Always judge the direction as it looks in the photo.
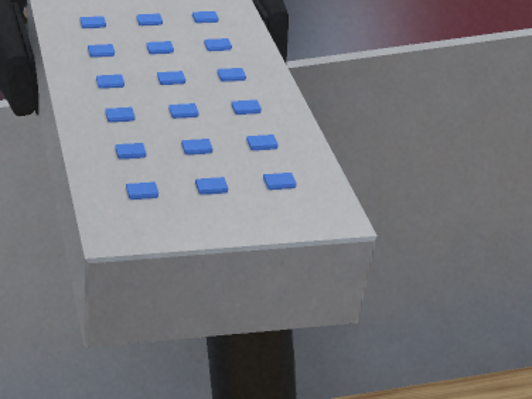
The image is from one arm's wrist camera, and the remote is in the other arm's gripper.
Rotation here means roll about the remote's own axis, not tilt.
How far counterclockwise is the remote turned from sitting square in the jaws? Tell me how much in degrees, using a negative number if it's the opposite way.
-5
